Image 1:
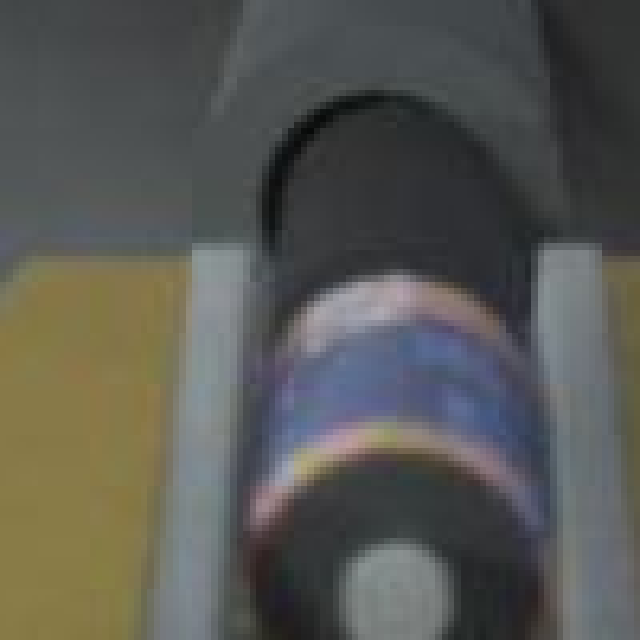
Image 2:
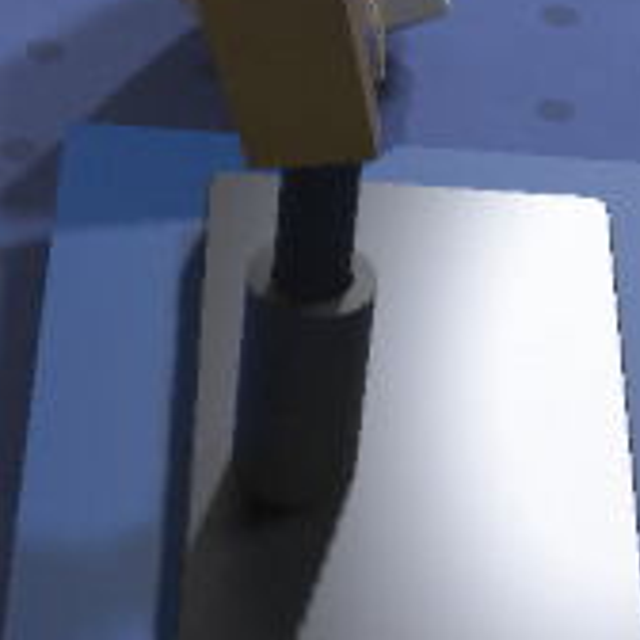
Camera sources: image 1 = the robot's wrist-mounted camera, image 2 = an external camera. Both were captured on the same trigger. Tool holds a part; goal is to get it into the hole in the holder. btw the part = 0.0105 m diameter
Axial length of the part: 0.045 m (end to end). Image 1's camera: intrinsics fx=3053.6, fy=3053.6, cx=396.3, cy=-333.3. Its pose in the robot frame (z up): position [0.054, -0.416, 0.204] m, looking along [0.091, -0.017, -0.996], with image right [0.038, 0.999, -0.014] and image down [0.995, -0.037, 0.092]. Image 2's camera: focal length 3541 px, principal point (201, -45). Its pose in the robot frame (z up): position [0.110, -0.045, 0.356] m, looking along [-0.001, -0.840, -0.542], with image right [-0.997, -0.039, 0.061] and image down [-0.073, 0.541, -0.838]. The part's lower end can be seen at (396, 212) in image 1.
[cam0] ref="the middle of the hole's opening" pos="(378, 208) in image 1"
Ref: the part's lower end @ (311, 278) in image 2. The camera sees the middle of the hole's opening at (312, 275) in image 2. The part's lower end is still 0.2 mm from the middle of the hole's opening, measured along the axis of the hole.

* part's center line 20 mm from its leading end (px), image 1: (396, 350)
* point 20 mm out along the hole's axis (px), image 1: (368, 343)
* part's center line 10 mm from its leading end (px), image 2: (316, 218)
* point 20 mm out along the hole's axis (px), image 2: (324, 154)
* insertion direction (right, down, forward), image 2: [-0.06, 0.84, 0.54]
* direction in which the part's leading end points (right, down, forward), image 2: [-0.05, 0.83, 0.55]
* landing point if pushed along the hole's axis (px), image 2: (311, 279)
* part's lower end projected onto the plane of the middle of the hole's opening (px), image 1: (396, 211)

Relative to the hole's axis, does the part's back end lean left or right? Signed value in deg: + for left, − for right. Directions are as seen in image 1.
-1

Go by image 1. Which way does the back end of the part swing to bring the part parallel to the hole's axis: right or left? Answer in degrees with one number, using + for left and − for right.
1
